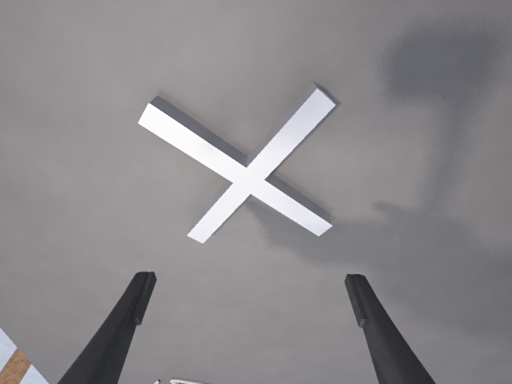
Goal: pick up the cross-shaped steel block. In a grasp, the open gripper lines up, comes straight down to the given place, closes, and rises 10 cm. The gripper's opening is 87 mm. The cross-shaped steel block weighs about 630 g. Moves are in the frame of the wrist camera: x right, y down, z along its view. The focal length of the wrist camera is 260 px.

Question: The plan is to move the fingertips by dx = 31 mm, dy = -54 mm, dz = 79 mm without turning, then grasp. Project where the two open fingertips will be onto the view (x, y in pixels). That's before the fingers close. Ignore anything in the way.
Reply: (236, 171) and (350, 173)

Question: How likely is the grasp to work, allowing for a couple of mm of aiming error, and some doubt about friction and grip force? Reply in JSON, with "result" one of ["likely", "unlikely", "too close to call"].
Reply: {"result": "unlikely"}

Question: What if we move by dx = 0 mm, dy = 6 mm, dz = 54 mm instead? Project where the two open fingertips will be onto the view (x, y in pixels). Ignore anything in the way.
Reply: (187, 257) and (317, 259)

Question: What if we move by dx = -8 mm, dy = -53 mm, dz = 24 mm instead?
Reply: (157, 164) and (315, 167)

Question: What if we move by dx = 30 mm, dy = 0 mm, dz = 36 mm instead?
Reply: (229, 255) and (374, 257)

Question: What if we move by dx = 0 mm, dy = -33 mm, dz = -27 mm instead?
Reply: (126, 206) and (372, 209)

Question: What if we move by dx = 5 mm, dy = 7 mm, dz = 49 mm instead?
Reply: (193, 261) and (327, 263)

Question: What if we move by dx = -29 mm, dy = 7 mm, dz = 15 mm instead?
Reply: (111, 279) and (280, 281)

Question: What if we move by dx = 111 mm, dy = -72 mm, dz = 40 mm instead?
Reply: (363, 137) and (503, 139)
